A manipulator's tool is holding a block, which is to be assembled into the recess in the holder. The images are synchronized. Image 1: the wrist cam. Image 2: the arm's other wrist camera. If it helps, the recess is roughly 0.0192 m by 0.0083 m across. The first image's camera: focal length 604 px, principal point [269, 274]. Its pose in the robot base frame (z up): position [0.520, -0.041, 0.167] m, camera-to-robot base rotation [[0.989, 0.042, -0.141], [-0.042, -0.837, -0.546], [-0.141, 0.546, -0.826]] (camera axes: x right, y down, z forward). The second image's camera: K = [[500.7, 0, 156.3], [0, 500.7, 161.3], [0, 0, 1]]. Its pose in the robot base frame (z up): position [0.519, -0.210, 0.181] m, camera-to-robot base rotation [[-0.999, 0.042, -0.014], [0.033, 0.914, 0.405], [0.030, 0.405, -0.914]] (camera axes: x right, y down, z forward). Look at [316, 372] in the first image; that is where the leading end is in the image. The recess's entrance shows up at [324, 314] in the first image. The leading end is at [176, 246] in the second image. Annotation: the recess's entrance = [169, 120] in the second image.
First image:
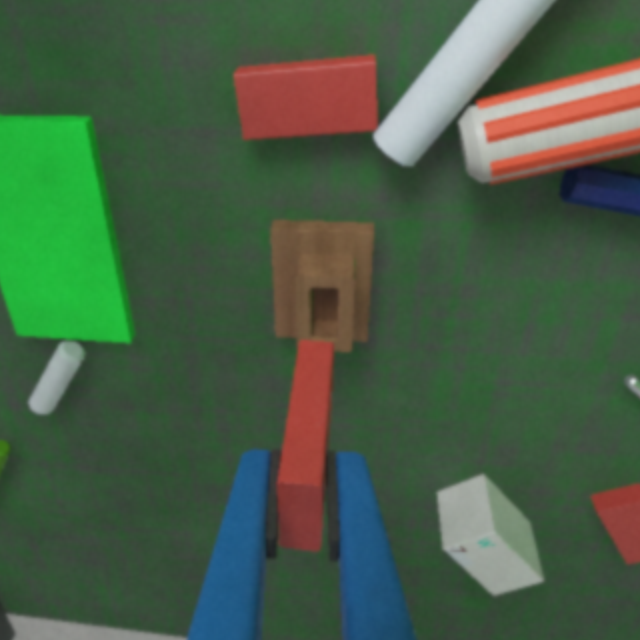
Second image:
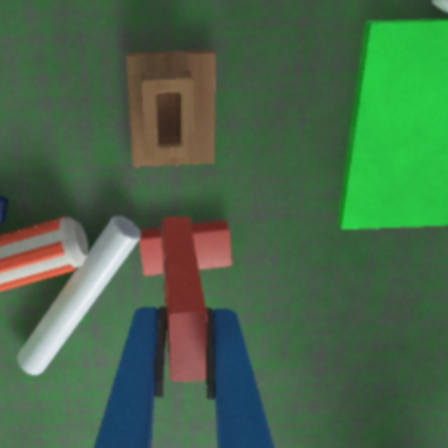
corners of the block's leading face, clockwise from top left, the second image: [161, 217], [190, 216], [189, 274], [162, 275]
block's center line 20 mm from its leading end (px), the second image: [181, 294]
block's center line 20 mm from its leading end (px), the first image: [308, 442]
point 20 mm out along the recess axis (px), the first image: [319, 357]
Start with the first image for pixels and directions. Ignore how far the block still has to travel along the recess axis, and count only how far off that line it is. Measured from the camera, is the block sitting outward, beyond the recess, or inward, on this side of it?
Inward
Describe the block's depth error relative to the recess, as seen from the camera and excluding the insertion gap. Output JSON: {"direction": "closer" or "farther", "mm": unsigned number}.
{"direction": "closer", "mm": 19.8}
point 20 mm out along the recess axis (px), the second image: [172, 141]
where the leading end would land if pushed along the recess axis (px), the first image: [328, 260]
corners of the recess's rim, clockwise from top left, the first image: [310, 288], [338, 289], [337, 340], [311, 338]
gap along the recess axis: 47.7 mm
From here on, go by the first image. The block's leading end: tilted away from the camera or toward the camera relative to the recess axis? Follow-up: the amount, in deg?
0 degrees
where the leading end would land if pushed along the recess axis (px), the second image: [167, 172]
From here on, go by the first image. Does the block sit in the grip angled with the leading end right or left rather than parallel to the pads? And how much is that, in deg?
5 degrees right
